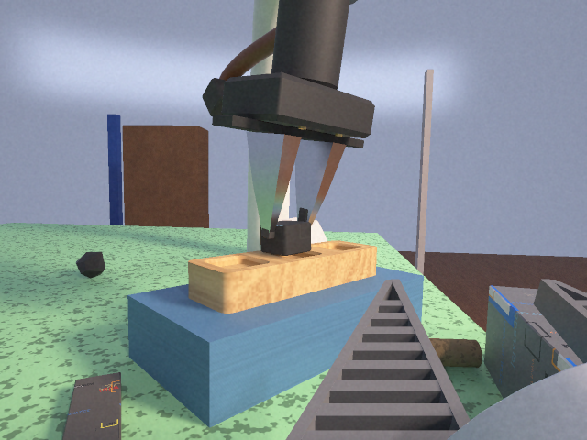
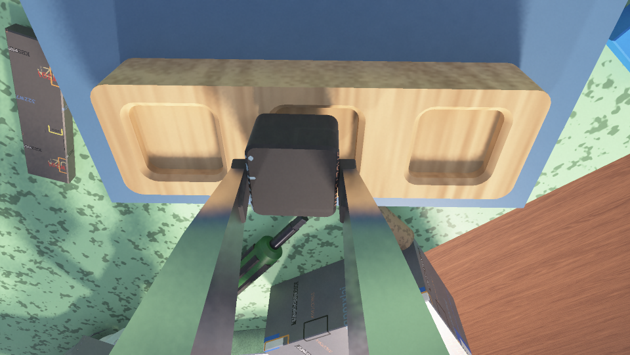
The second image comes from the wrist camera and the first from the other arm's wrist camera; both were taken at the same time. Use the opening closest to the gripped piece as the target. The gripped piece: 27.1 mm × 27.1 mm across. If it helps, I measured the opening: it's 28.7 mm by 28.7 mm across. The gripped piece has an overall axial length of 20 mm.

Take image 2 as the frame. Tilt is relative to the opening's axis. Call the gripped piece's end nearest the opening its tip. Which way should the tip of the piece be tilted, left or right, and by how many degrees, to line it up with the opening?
Left, 2 degrees

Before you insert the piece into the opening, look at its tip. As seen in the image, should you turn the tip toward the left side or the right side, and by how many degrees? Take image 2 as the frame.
The left side, 2 degrees

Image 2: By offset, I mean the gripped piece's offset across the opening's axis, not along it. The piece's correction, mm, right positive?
6 mm

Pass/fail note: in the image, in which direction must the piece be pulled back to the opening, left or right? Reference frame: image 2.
Right

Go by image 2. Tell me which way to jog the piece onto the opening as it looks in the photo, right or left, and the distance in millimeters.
Right, 6 millimeters
